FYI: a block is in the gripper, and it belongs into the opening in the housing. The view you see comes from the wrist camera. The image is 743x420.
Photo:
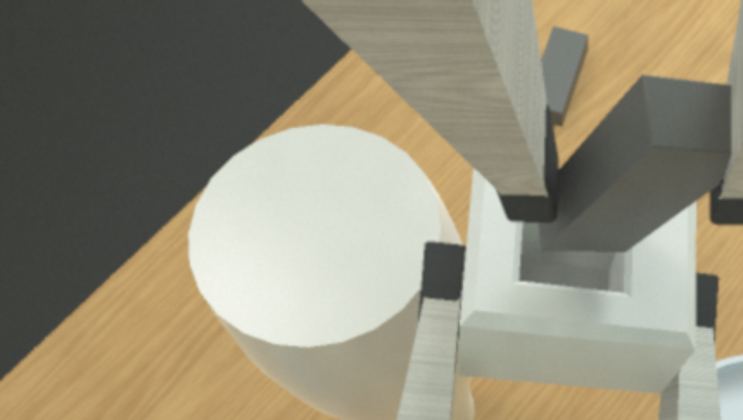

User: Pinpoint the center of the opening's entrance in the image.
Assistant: [574, 252]
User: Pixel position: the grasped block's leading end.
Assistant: [580, 225]
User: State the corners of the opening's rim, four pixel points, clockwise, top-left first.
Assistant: [523, 213], [626, 226], [624, 290], [519, 278]
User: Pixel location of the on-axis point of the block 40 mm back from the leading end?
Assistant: [690, 126]
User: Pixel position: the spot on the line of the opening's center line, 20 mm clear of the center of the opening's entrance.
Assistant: [591, 195]
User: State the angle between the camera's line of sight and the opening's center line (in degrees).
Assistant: 28°
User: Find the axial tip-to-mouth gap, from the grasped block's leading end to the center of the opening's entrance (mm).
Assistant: 7 mm
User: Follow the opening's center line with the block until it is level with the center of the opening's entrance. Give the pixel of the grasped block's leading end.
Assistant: [575, 244]
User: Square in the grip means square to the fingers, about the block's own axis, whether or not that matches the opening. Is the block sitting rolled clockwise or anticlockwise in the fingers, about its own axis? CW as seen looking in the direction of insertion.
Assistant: anticlockwise
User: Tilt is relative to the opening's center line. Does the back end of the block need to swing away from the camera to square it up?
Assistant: Yes
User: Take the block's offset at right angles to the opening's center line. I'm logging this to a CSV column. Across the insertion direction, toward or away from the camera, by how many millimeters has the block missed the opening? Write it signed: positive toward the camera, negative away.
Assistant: -2
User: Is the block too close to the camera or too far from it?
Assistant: Too far
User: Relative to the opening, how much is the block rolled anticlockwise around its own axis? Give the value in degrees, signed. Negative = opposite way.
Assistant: 12
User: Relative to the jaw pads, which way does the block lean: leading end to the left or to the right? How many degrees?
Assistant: left, 25°
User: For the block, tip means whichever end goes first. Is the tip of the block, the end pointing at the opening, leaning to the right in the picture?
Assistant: No
